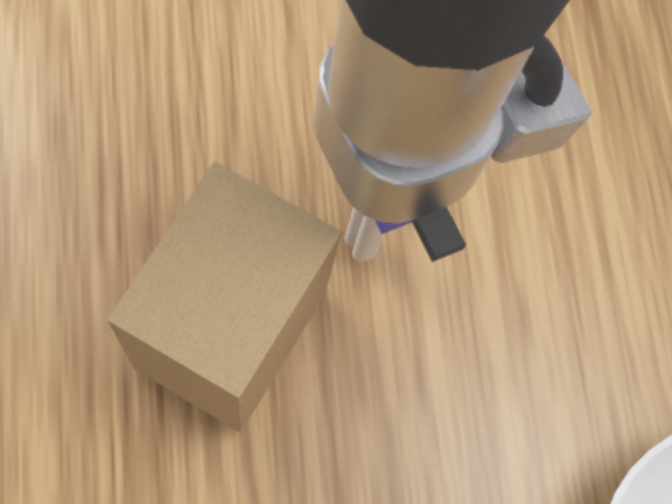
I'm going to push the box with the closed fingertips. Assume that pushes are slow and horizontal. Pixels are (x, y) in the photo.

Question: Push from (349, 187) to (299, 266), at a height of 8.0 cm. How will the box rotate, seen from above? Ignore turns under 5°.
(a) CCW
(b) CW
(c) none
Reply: b

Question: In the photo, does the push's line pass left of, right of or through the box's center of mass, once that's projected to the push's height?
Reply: Right of it

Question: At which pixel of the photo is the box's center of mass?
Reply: (228, 306)

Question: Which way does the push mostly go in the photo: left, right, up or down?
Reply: down
